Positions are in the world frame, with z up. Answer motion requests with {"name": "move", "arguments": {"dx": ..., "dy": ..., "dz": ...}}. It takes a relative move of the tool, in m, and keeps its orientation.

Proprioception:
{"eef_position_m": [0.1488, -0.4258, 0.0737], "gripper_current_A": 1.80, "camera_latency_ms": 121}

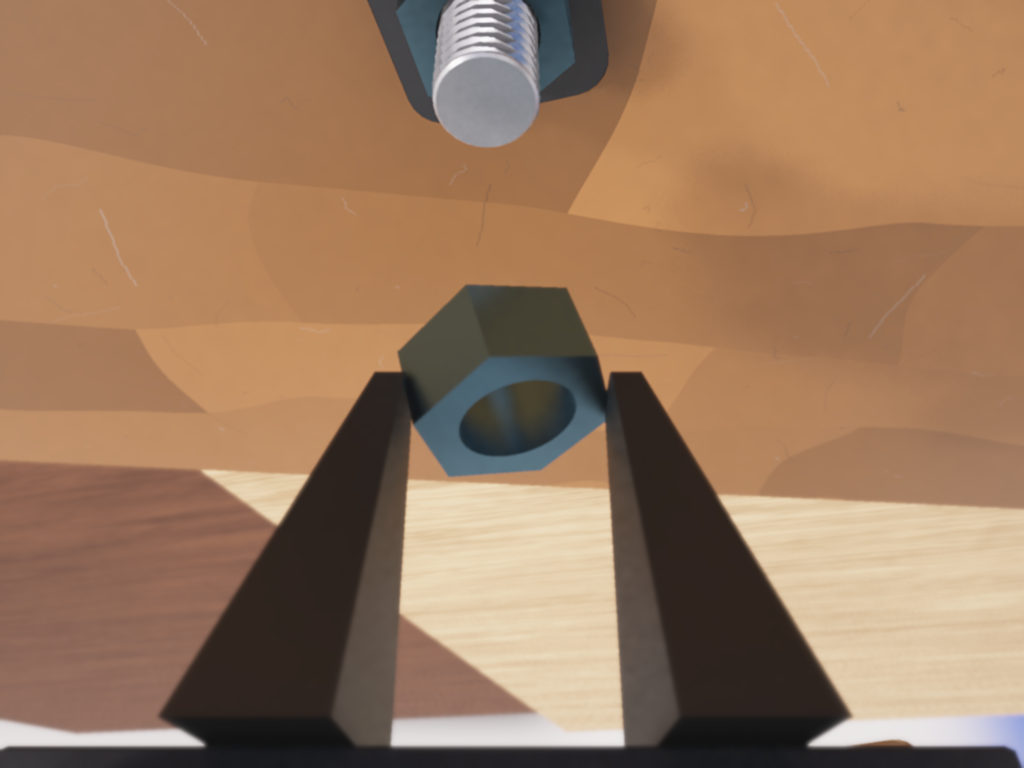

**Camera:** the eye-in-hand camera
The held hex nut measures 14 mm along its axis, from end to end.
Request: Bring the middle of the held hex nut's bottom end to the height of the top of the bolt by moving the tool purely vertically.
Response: {"name": "move", "arguments": {"dx": 0.0000, "dy": 0.0000, "dz": -0.0273}}
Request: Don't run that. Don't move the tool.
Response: {"name": "move", "arguments": {"dx": 0.0000, "dy": 0.0000, "dz": 0.0000}}
